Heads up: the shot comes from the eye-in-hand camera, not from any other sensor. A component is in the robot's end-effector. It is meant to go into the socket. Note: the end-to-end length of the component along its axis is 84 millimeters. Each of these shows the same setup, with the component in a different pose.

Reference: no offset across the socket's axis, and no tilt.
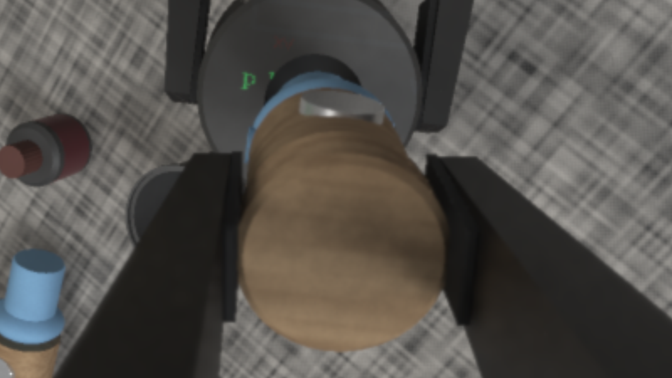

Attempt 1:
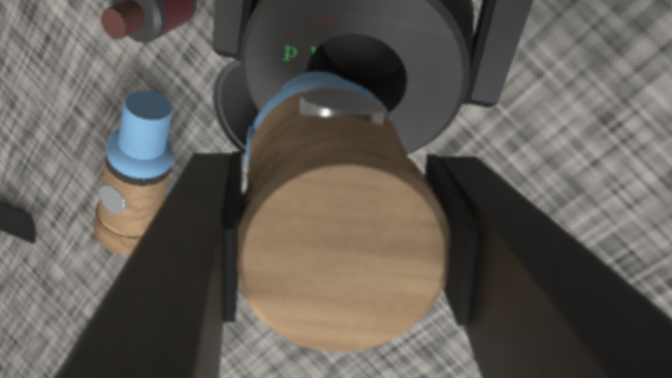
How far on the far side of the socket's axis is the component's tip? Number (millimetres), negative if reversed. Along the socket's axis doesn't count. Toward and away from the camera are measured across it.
4.0
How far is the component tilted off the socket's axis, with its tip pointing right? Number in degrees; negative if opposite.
-8
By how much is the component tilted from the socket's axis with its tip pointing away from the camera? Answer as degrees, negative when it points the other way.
21
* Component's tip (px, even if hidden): (316, 116)
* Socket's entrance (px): (356, 79)
